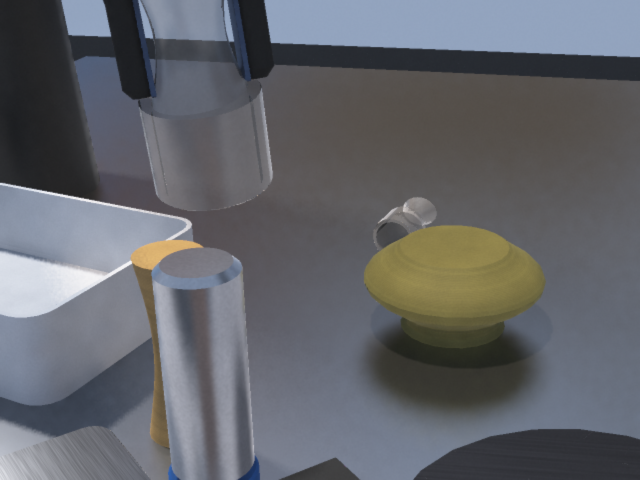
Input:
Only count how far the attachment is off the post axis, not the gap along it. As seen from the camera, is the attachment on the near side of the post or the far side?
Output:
far
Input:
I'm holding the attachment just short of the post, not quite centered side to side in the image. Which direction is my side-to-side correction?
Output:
Leftward.
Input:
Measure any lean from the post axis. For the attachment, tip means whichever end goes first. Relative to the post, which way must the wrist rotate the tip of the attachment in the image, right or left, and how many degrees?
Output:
Left, 4.6 degrees
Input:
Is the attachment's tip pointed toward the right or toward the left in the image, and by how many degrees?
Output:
Toward the right, 4.6°
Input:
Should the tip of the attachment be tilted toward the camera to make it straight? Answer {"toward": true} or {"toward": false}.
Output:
{"toward": true}
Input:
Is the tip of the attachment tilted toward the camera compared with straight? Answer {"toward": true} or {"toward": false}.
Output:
{"toward": false}
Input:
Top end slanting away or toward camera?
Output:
toward
